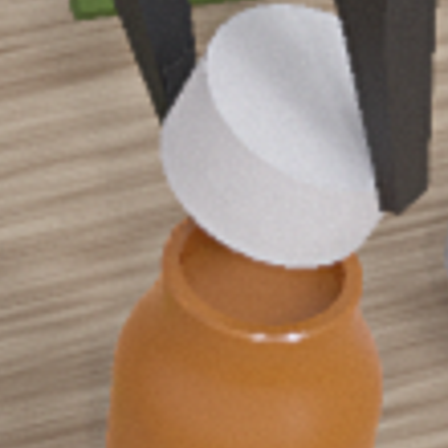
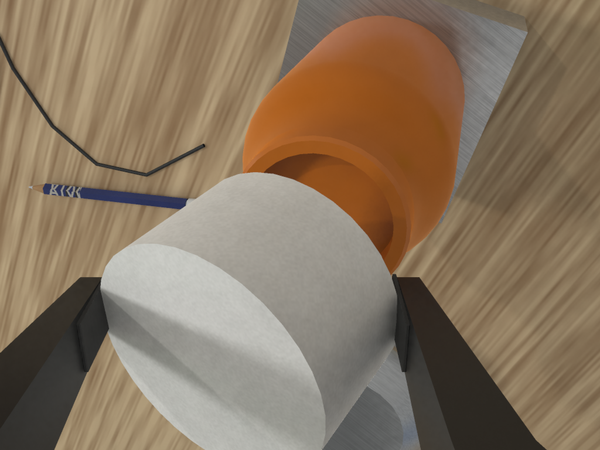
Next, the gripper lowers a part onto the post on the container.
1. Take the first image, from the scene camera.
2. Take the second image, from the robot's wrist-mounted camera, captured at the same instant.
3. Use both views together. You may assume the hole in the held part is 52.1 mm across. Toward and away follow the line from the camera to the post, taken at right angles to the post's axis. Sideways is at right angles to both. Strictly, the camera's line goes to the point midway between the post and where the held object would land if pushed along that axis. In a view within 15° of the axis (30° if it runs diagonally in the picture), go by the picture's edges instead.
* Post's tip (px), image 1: [262, 265]
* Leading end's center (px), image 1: [268, 172]
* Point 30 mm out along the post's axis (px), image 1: [274, 179]
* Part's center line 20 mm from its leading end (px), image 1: [299, 124]
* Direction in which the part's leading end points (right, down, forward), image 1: [-0.22, 0.64, 0.73]
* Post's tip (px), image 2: [318, 223]
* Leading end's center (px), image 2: [289, 281]
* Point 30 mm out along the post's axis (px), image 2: [289, 281]
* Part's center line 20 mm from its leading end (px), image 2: [237, 332]
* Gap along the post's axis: 32.8 mm
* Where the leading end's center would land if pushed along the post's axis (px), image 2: [321, 217]
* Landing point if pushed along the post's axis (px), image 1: [255, 267]

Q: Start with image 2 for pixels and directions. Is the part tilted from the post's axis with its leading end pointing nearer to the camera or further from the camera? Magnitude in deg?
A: 11° nearer

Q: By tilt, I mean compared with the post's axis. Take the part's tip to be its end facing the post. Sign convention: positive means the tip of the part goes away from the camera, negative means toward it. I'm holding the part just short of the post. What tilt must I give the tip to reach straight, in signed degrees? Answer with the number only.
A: 11

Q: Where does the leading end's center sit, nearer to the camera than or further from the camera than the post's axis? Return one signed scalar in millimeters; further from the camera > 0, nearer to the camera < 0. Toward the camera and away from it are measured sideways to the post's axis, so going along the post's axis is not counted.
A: -2.0

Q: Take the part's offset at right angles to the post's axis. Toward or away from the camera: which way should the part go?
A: Away from the camera

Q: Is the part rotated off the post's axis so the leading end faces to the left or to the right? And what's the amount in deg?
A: 14° right

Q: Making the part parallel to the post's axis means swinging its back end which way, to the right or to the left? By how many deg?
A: 14° right
